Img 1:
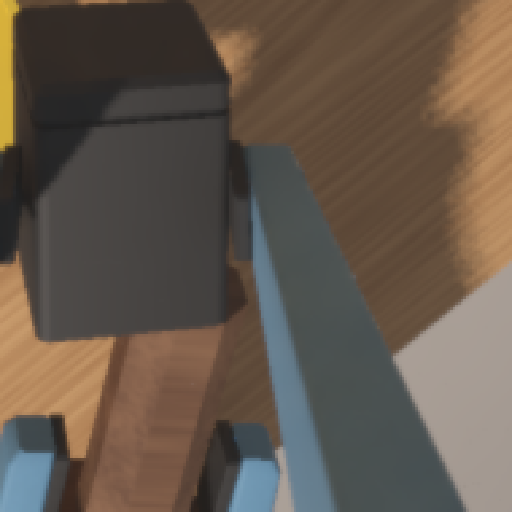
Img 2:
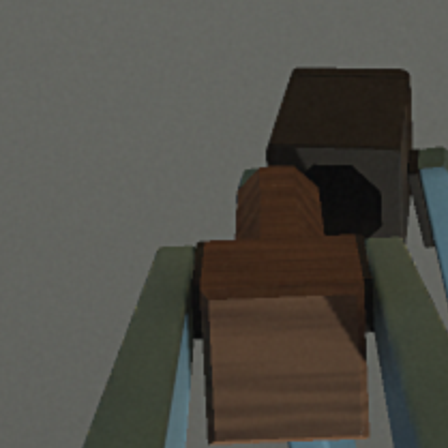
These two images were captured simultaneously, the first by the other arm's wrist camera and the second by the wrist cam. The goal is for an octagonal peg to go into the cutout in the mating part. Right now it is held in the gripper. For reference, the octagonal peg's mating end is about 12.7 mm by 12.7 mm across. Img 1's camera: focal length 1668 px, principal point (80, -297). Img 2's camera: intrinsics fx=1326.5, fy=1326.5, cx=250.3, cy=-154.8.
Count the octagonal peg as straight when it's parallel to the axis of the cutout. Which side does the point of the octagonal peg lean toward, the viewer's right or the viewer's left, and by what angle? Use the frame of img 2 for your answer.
The viewer's left, 7.0°

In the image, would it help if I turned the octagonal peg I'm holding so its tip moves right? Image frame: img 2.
Yes

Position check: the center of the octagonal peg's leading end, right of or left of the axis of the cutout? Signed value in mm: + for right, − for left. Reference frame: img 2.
-8.6

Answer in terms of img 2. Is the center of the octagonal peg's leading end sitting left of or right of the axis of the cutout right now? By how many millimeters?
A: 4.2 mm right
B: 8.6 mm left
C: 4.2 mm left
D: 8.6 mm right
B

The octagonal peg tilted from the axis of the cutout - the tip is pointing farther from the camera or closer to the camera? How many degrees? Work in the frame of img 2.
11.7° farther

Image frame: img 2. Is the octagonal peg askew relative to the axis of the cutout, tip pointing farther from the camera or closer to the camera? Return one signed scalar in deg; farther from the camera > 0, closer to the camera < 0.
11.7
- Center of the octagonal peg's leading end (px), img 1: (190, 283)
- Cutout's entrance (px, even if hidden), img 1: (117, 281)
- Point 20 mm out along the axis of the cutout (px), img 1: (117, 434)
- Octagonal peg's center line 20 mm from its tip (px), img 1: (155, 415)
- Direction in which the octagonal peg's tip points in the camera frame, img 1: [0.19, -0.91, -0.36]
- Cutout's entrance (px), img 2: (334, 207)
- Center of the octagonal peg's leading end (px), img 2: (278, 205)
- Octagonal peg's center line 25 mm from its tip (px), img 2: (281, 271)
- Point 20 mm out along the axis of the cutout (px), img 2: (319, 279)
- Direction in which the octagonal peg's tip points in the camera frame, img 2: [0.00, -0.09, 1.00]
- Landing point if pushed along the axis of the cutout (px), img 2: (279, 200)
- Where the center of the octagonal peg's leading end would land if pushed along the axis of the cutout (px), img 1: (190, 270)

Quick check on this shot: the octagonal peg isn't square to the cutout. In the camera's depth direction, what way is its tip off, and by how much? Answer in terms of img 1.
Toward the camera, 7.3°

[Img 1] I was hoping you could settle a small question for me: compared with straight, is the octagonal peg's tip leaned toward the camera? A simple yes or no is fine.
Yes

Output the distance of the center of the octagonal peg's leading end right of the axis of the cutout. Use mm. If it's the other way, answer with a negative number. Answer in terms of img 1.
8.3

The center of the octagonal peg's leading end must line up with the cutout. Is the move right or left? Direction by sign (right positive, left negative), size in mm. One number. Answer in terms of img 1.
-8.3
